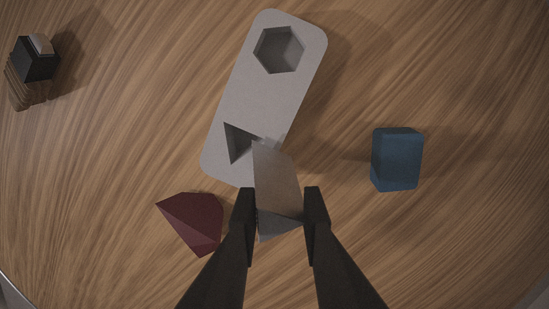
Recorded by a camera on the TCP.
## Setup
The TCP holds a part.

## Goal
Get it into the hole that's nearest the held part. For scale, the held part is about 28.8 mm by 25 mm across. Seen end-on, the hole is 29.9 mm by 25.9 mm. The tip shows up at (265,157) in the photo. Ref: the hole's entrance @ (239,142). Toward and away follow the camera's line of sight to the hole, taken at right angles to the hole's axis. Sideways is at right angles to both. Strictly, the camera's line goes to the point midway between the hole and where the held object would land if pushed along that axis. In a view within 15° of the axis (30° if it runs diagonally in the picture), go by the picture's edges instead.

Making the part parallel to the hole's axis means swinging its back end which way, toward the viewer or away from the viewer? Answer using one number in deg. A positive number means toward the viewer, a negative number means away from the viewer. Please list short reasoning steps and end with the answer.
Tip at (265,157)
50 mm back along its center line: (273,219)
If it were straight, that would be at (258,194)
The difference has a component of 21.0 px away from the viewer
At about 1.83 px/mm, that's 21.0 / 1.83 = 11.5 mm
Its back end leans asin(11.5 / 50) = 13° that way, so its tip points toward the viewer
Answer: 13
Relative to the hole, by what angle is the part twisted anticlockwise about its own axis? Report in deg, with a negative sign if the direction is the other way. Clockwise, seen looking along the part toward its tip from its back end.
-6
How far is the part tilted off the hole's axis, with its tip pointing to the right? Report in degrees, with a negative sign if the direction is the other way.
-13
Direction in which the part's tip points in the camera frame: [-0.11, -0.58, 0.81]
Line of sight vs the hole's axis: 19°
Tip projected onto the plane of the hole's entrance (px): (265,155)
